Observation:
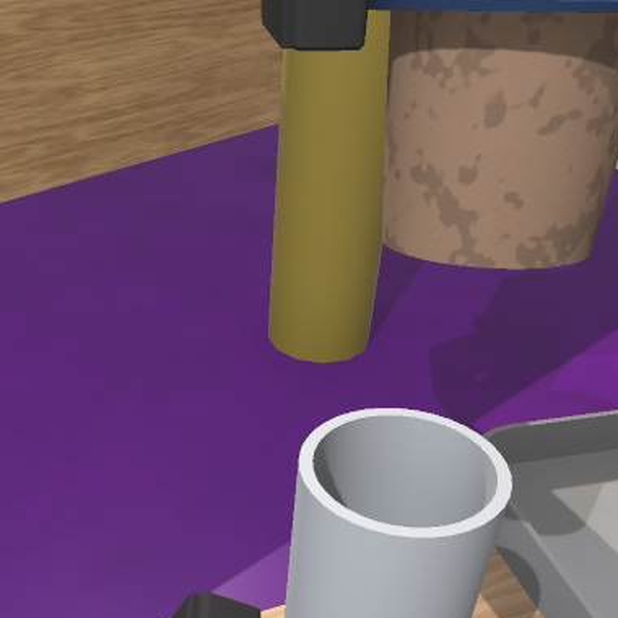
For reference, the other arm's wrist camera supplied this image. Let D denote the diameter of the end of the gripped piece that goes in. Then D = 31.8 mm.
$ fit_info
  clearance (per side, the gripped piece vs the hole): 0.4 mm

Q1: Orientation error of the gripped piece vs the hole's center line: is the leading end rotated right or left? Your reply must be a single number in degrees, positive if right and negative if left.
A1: 4
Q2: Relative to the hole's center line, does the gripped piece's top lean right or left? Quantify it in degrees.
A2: left, 4°
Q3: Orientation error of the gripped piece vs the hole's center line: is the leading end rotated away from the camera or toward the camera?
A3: toward
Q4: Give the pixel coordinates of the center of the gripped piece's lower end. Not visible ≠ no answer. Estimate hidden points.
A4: [484, 243]
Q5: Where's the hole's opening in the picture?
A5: [404, 467]
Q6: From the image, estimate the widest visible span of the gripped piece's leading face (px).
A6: 209 px
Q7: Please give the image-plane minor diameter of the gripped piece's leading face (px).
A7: 44 px
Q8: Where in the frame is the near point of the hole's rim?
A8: [391, 524]
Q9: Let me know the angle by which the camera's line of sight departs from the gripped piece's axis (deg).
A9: 78°
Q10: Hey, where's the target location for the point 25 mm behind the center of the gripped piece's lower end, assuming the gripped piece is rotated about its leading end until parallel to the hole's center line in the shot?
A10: [530, 41]
